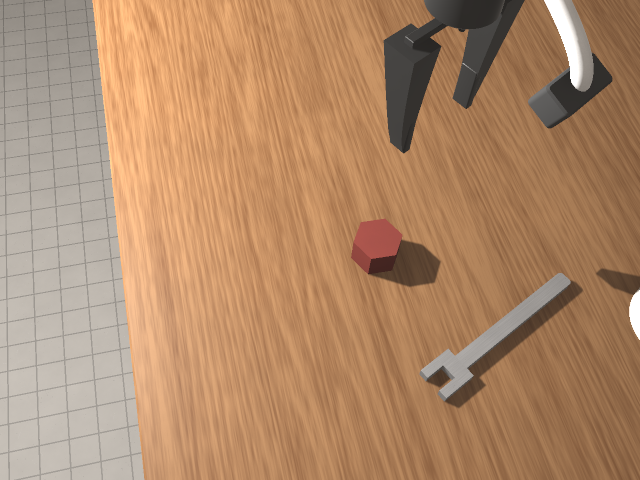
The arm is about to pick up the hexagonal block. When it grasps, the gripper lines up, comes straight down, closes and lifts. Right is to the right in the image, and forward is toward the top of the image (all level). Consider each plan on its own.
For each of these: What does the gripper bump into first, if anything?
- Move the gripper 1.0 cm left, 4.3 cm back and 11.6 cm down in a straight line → The hexagonal block
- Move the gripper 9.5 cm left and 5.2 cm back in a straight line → Nothing
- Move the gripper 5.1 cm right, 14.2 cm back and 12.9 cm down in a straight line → The wrench
